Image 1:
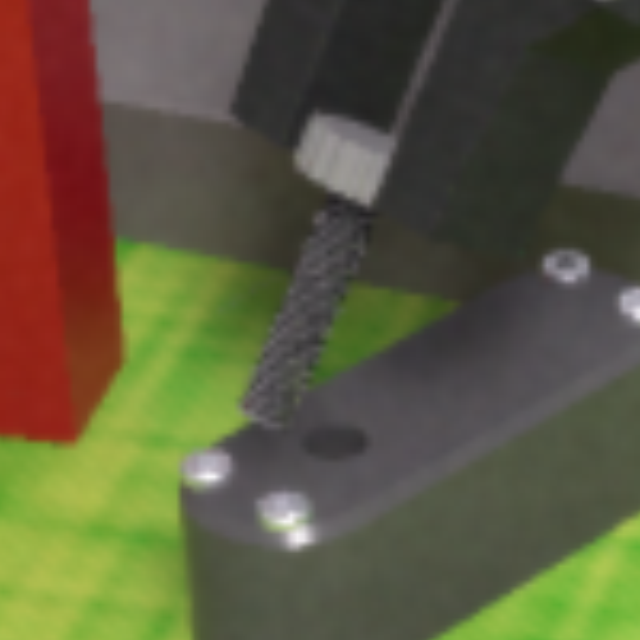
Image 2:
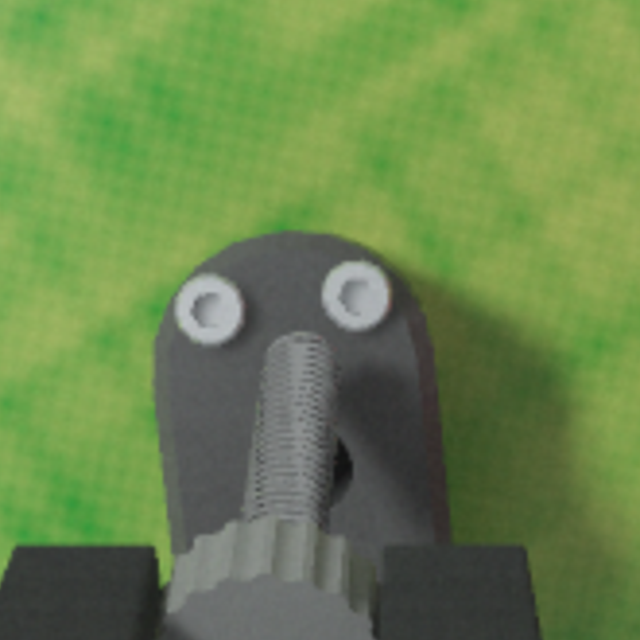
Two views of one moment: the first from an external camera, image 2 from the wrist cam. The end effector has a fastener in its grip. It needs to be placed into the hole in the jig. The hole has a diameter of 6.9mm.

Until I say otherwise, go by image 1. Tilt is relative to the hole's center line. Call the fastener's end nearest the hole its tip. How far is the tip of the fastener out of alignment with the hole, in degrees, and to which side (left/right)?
26 degrees, left
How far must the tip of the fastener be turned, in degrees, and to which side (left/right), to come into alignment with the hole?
26 degrees, right
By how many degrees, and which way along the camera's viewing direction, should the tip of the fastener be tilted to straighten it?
19° away from the camera
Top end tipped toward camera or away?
away
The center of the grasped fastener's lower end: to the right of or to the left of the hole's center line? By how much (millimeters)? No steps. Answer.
7.2 mm left
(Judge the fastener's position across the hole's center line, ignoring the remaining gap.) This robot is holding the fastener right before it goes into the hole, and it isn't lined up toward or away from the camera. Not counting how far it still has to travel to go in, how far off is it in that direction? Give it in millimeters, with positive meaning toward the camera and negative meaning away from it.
+5.2 mm
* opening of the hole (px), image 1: (335, 441)
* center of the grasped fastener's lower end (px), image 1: (263, 419)
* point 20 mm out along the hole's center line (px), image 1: (323, 279)
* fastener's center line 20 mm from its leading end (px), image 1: (336, 244)
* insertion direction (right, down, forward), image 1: [-0.06, 0.78, 0.62]
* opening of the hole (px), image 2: (309, 470)
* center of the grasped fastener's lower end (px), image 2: (303, 362)
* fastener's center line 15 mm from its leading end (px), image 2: (288, 491)
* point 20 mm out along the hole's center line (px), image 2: (292, 506)
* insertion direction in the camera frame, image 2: [-0.02, -0.12, 0.99]
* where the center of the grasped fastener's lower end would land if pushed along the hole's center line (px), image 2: (308, 356)
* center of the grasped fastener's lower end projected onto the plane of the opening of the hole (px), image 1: (267, 473)
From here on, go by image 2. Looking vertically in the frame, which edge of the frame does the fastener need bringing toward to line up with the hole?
The bottom edge
